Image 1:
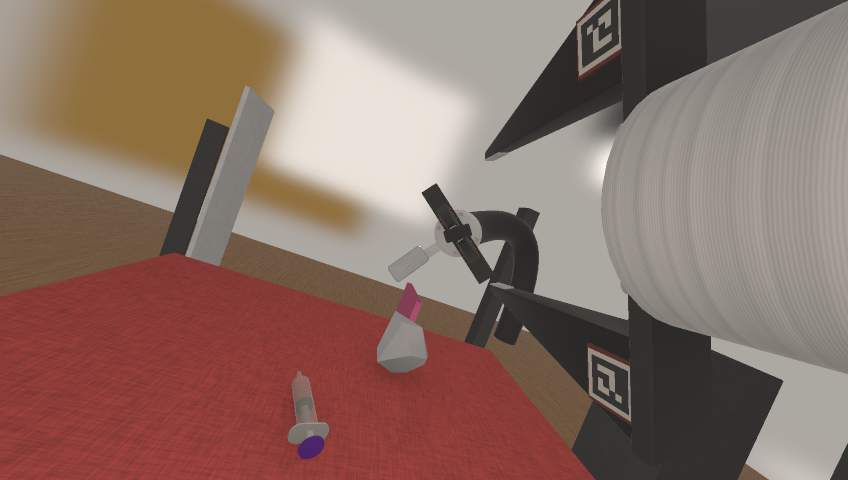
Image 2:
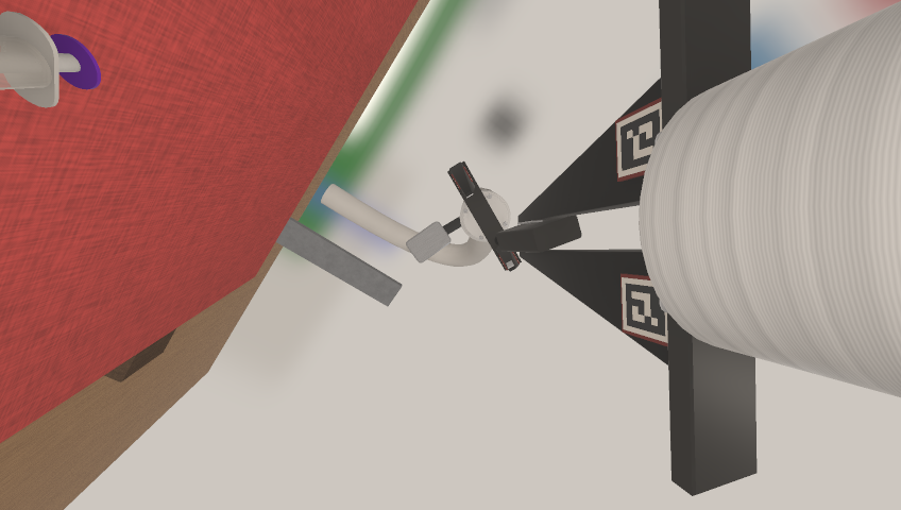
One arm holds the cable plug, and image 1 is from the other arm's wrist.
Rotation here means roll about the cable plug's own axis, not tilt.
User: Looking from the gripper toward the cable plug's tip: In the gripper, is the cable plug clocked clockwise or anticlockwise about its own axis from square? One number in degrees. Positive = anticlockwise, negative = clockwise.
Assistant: 15
